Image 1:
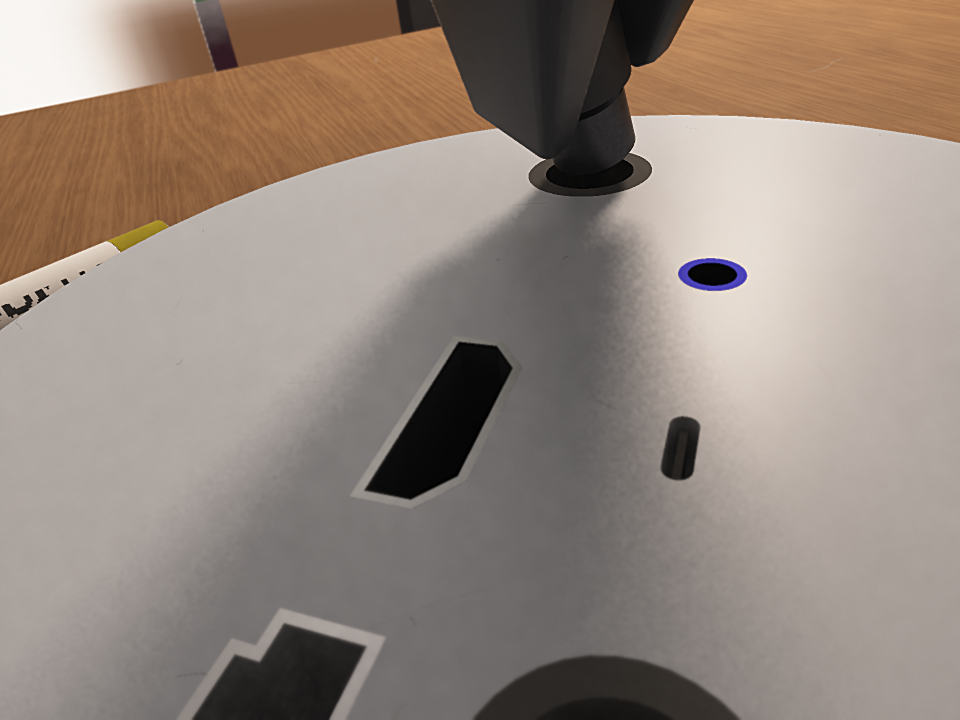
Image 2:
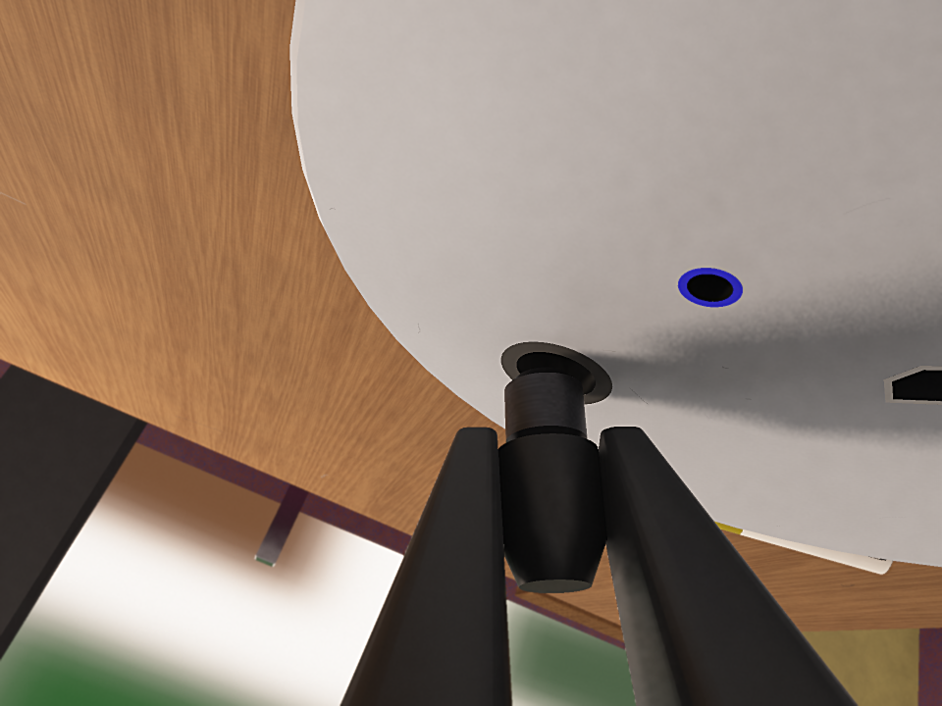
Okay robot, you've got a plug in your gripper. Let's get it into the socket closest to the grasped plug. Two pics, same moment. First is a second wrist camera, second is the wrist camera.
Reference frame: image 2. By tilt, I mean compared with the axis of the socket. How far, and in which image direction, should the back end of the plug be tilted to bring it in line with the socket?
19° to the left
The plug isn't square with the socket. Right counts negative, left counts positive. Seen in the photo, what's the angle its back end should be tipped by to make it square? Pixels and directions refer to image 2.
19°
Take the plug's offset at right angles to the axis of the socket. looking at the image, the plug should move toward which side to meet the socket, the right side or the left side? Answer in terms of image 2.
the right side
